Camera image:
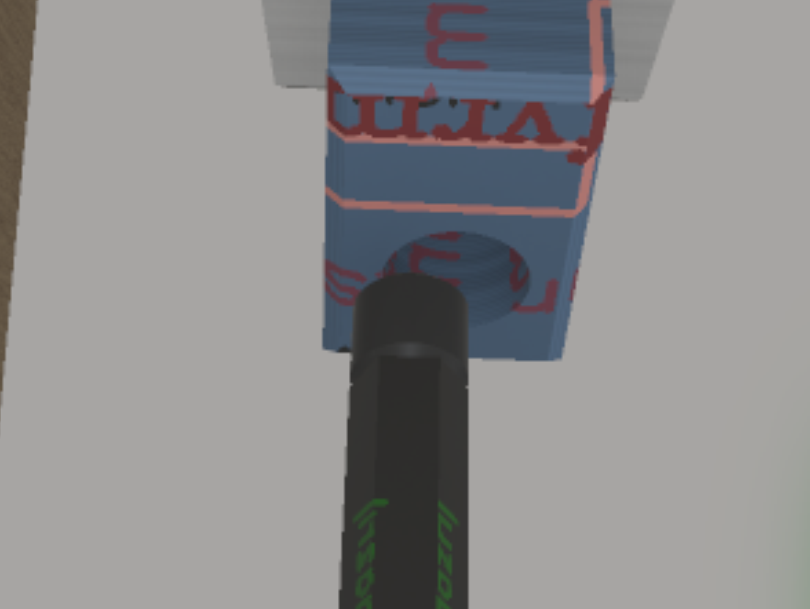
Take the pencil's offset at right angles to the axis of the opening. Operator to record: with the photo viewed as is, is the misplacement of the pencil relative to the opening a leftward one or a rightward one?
Leftward

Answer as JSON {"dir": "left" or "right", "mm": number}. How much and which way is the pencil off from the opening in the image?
{"dir": "left", "mm": 4}
